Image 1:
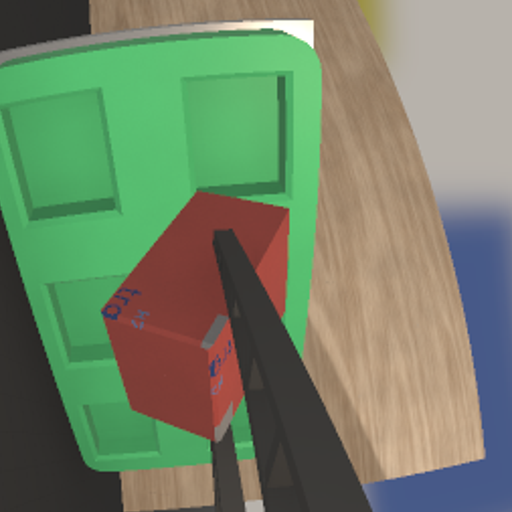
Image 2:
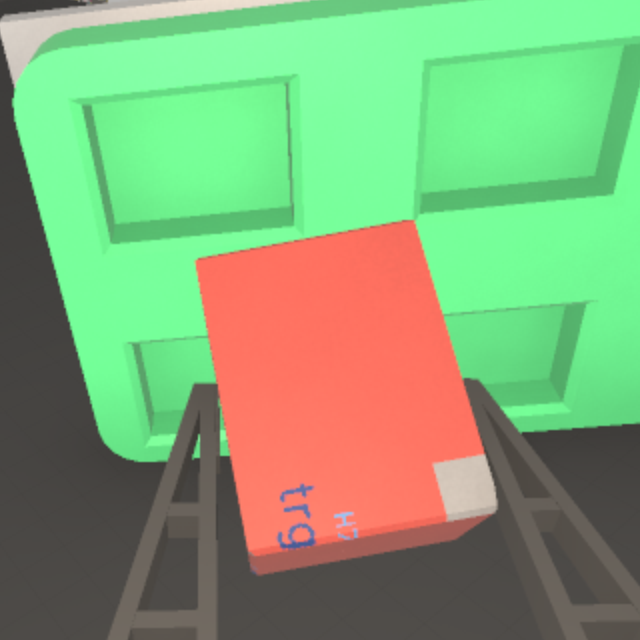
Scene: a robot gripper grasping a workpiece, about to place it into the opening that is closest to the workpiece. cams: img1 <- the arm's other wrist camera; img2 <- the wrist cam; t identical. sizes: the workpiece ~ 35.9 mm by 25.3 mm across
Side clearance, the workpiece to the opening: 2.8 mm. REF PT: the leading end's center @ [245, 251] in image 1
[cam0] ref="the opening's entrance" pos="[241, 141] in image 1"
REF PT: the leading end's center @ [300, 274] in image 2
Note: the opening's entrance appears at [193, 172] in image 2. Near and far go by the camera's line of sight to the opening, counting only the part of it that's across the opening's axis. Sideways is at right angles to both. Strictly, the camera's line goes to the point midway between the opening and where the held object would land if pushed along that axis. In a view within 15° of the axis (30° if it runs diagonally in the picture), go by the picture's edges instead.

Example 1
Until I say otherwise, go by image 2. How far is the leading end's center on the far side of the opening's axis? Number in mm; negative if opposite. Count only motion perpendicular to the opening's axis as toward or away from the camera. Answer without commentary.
5.7

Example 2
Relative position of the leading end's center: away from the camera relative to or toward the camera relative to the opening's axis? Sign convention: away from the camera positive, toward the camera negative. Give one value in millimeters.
5.7

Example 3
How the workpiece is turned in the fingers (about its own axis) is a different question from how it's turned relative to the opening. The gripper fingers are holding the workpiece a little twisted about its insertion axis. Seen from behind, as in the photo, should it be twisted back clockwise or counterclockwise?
Clockwise

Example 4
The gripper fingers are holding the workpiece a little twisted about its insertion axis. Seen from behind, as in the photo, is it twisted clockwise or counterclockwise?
Counterclockwise

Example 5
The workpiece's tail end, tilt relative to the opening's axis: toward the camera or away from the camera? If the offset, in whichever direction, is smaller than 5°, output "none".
Away

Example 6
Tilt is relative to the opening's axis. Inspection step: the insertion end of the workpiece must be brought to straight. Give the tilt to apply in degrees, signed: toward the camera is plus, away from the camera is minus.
-31.4°

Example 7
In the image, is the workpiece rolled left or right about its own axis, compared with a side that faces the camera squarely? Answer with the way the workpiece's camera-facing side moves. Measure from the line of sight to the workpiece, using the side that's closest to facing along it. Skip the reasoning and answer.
Right

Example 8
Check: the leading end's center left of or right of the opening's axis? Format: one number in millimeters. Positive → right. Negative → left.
19.0

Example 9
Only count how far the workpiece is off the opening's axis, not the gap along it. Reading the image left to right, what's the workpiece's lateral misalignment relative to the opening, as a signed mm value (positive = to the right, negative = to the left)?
+19.0 mm
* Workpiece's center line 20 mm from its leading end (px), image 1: [216, 298]
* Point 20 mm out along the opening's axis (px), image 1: [254, 165]
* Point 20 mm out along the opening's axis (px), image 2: [191, 214]
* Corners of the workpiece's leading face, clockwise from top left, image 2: [199, 257], [406, 219], [385, 288], [209, 320]
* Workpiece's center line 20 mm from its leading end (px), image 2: [324, 377]
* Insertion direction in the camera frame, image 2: [0.00, -0.64, 0.77]
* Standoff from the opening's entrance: 35.8 mm
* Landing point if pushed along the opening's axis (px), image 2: [284, 190]
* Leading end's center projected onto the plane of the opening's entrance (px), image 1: [225, 195]

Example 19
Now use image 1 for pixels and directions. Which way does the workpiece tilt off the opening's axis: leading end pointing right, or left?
Right
